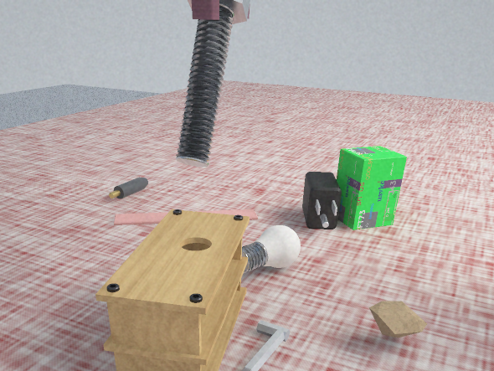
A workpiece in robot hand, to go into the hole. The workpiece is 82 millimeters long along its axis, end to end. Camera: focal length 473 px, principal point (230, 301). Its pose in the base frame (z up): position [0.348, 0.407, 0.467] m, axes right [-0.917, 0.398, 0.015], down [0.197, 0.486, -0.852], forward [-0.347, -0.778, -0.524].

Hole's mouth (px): (195, 243)
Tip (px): (192, 163)
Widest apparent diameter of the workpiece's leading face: 32 px
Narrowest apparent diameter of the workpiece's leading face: 6 px
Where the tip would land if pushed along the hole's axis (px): (194, 245)
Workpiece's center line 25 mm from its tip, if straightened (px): (190, 105)
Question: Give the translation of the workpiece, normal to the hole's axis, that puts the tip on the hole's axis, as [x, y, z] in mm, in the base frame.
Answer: [-1.2, -0.9, 0.0]
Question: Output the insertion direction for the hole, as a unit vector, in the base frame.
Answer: [0.00, 0.00, -1.00]
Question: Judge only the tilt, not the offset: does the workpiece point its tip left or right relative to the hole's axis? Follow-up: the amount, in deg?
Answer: 11.1° left
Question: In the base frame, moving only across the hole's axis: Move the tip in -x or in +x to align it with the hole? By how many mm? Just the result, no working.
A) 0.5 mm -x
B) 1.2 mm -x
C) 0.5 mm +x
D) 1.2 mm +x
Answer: B
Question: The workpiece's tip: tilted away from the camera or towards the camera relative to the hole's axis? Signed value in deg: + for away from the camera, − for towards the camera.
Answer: -25.4
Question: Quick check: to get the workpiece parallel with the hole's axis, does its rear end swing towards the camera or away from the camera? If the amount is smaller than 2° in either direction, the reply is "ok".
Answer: Towards
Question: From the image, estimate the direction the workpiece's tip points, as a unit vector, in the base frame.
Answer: [0.32, 0.33, -0.89]
